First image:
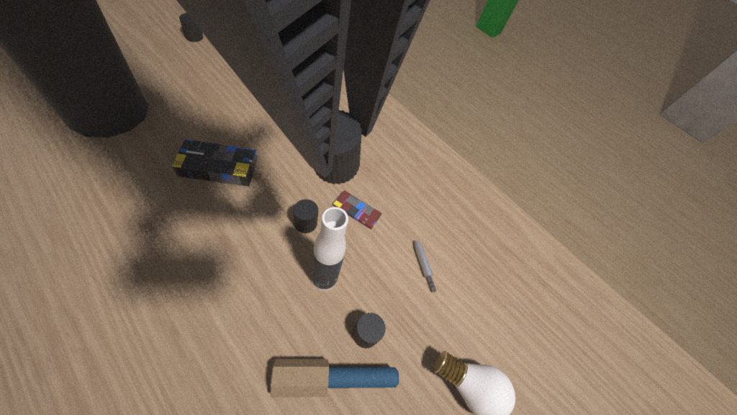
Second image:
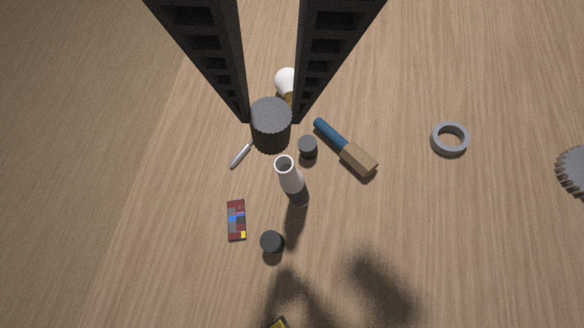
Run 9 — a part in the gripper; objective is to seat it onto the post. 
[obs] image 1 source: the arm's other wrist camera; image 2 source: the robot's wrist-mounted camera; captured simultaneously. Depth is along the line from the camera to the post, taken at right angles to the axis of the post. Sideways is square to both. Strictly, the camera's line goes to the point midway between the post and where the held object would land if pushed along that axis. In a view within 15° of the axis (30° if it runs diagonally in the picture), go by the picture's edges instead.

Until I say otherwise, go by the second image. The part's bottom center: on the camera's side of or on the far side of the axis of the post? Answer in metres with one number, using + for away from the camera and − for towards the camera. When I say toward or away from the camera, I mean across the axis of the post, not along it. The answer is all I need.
-0.004
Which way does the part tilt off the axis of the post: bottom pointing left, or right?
Left
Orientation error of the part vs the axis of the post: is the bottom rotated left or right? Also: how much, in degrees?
11° left
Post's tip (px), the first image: (335, 218)
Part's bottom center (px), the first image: (336, 163)
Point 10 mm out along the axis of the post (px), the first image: (336, 208)
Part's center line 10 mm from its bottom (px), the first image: (335, 151)
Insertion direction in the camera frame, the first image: [-0.16, 0.53, 0.84]
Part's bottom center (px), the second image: (271, 138)
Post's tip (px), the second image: (283, 163)
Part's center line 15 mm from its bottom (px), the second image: (270, 124)
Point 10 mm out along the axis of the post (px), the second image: (280, 158)
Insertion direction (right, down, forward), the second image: [0.16, 0.37, 0.91]
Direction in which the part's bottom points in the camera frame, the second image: [-0.04, 0.39, 0.92]
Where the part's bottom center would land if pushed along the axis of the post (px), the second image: (285, 168)
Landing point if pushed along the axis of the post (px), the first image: (328, 216)
